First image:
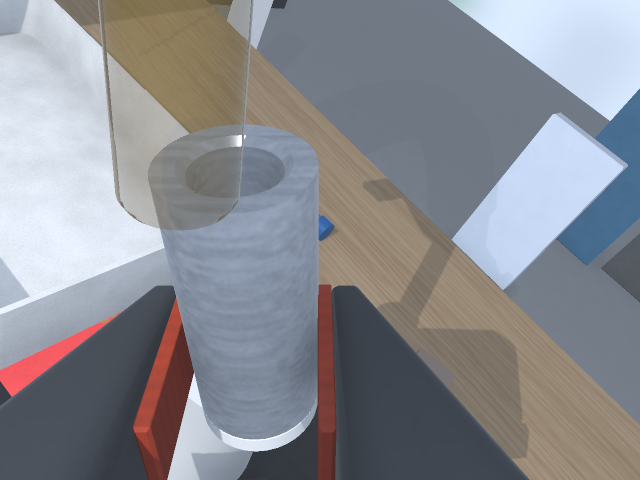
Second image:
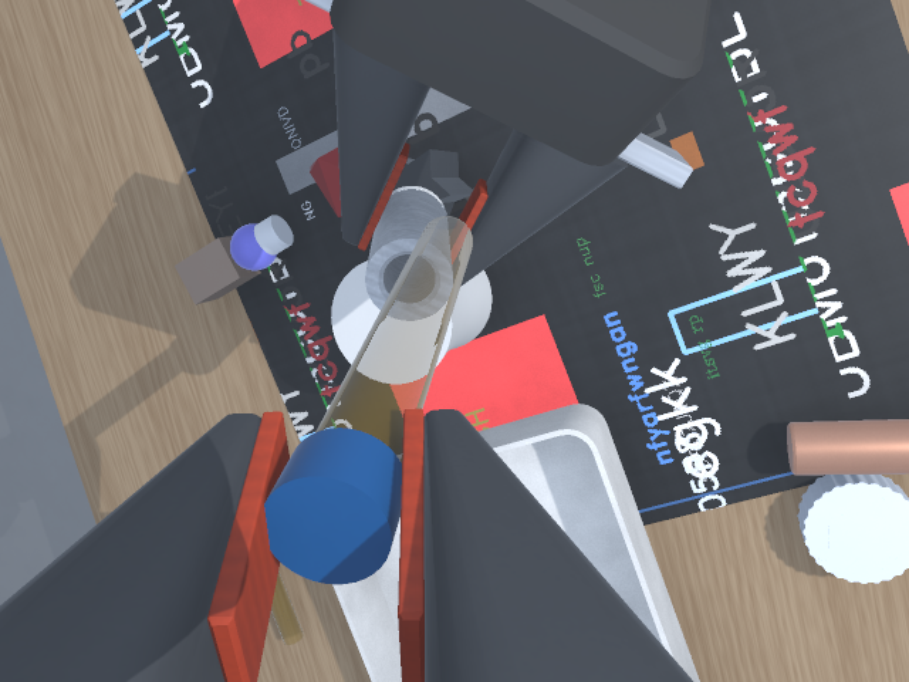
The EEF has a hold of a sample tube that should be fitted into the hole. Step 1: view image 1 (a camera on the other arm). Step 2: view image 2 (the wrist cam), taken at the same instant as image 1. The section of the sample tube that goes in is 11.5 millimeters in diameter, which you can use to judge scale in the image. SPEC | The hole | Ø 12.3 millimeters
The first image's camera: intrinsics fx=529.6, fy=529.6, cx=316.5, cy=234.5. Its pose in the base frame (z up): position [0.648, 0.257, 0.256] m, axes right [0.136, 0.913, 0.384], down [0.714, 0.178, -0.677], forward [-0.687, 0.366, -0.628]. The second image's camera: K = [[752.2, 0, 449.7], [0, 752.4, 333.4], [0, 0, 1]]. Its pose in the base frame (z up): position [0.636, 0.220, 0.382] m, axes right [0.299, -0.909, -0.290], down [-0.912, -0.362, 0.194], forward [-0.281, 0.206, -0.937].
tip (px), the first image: (179, 199)
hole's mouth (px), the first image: (234, 163)
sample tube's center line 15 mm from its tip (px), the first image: (178, 40)
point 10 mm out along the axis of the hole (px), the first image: (225, 86)
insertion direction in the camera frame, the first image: [0.00, 0.78, 0.63]
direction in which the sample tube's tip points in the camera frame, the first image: [-0.14, 0.80, 0.58]
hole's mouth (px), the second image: (409, 280)
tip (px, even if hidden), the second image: (447, 239)
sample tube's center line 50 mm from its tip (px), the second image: (409, 332)
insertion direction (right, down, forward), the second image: [-0.03, -0.42, 0.91]
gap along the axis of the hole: 4.7 mm
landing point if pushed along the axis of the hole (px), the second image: (447, 233)
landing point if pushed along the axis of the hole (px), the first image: (187, 236)
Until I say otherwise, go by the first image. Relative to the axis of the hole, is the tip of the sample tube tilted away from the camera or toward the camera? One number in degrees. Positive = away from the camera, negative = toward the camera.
-1
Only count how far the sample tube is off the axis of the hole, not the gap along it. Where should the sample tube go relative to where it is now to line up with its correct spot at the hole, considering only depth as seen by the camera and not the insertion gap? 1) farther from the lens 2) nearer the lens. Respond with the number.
1
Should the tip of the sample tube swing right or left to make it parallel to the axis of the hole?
right
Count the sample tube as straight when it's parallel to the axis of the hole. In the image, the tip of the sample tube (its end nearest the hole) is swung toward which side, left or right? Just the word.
left
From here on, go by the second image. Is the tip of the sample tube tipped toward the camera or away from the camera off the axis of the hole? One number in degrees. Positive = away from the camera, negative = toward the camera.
0
